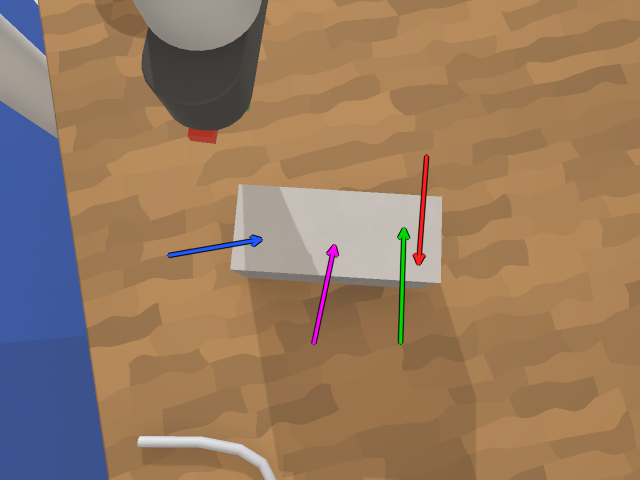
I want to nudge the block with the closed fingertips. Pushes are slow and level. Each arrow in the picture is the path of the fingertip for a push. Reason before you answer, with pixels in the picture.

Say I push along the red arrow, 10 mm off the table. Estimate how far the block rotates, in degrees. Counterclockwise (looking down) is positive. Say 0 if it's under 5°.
Center of mass: [336, 240]
Path: [426, 156] to [418, 263]
Looking along the push, its line passes 58 mm left of the center of mass.
Pushing on the left turns it clockwise.
Answer: -41
